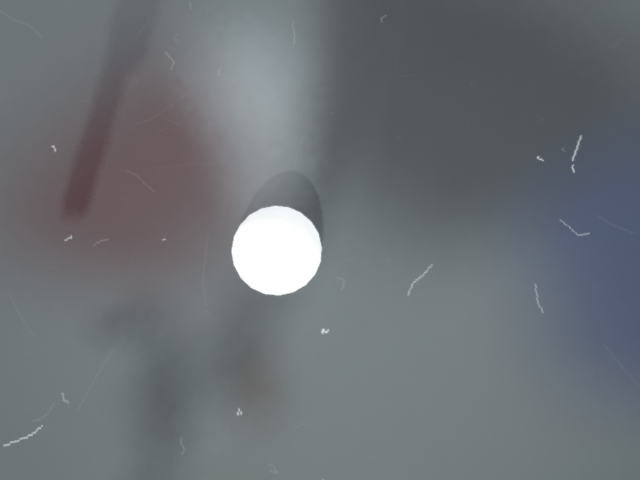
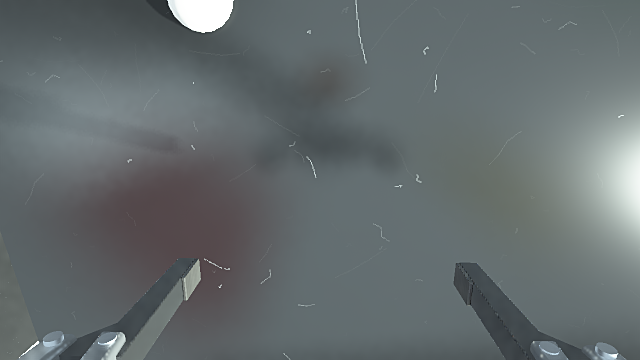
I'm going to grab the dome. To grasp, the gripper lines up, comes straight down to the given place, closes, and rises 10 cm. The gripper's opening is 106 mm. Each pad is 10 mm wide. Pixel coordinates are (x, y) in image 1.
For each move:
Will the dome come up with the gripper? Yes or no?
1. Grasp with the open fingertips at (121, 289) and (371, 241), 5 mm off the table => Yes
